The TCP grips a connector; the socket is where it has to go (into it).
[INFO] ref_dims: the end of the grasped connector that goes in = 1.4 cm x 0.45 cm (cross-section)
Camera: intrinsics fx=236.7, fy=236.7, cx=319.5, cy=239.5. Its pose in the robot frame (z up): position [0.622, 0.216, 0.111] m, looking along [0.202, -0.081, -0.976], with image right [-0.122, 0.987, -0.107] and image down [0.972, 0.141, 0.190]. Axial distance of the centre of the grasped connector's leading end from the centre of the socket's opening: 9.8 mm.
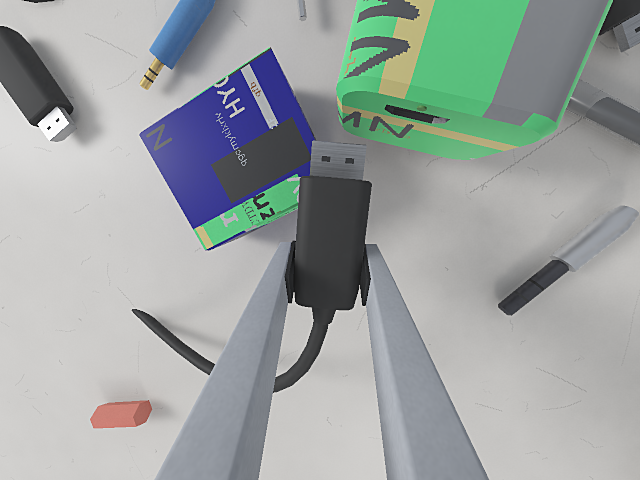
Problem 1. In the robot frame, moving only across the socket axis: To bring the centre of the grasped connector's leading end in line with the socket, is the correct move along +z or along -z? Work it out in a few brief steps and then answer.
Move right ≈ 16.3 mm, along [0.12, 0.99, 0.05]
Move to the far side ≈ -2.4 mm, along [0.01, 0.04, -1.00]
z: 16.3 × 0.05 + -2.4 × -1.0 = 3.2 mm
Answer: +z
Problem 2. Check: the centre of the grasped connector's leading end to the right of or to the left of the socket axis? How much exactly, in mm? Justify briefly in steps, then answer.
Tip at (339, 144), socket at (414, 115)
Gap along the axis ≈ 9.8 mm
Pushed straight in, it lands at (349, 104)
Its miss has a component of 66.3 px left
Scale that way ≈ 4.06 px/mm
Offset = 66.3 / 4.06 = 16.3 mm
Answer: 16.3 mm left
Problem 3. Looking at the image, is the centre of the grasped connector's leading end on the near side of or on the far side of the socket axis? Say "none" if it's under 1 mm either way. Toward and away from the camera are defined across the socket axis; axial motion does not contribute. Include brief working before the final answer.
Tip at (339, 144), socket at (414, 115)
Gap along the axis ≈ 9.8 mm
Pushed straight in, it lands at (349, 104)
Its miss has a component of 3.7 px to the far side
Scale that way ≈ 1.49 px/mm
Offset = 3.7 / 1.49 = 2.5 mm
Answer: Far side
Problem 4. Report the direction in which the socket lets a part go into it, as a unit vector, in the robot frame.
[-0.99, 0.12, 0.00]
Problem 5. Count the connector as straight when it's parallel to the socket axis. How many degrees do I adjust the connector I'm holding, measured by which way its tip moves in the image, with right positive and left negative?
9°
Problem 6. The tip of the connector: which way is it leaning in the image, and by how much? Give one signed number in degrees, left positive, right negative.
9°
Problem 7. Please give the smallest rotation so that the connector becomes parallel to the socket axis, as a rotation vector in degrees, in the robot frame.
[0, 0, -9]
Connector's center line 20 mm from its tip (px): (332, 219)
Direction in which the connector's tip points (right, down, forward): [0.08, -0.98, -0.20]
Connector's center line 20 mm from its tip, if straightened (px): (320, 217)
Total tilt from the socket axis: 9 deg
